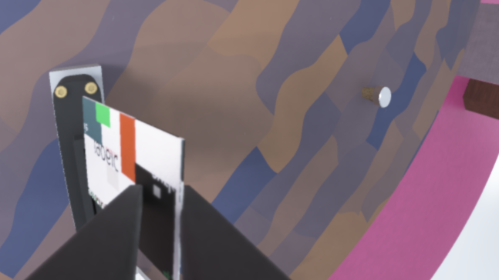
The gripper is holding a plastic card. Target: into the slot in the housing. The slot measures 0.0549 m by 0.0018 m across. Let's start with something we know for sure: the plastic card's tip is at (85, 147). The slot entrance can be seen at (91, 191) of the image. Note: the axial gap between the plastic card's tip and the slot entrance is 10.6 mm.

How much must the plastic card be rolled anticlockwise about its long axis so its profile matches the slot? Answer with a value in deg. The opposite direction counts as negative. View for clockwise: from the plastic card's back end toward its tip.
4
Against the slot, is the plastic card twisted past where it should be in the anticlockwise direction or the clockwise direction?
clockwise
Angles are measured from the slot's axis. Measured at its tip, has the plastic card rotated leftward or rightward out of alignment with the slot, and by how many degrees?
Leftward, 17°
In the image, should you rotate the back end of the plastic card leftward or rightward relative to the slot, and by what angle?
Leftward, 17°
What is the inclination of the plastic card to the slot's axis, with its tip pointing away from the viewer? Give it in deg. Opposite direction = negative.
-1
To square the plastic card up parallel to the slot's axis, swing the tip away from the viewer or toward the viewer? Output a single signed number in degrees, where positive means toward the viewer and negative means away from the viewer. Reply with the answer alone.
-1
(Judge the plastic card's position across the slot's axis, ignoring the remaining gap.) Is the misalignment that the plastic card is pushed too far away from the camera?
No
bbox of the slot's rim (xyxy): [83, 149, 99, 229]
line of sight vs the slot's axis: 25 degrees
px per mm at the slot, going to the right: 1.7
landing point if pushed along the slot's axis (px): (85, 141)
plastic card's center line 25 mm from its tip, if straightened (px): (87, 163)
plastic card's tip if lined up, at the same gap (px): (92, 199)
